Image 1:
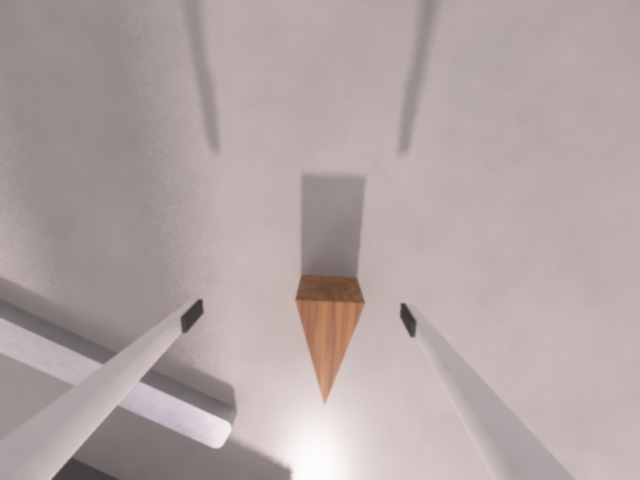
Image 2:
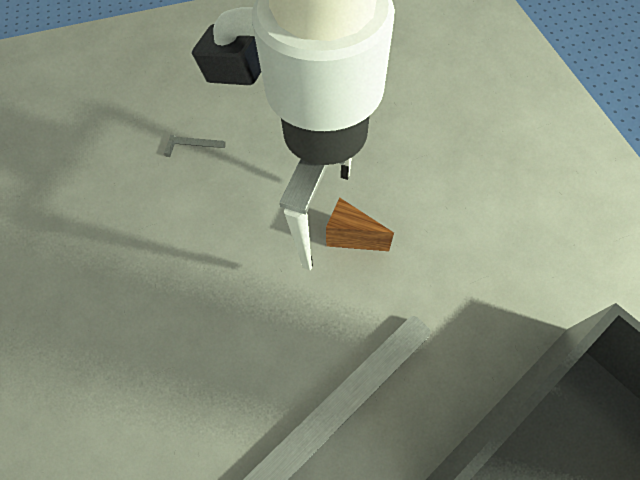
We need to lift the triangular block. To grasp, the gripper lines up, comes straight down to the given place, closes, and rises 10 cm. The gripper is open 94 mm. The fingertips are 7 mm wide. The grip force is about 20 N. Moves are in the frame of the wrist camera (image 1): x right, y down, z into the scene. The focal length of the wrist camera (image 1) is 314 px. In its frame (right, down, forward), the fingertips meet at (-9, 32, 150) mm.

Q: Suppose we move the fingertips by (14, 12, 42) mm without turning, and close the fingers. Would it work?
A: Yes.
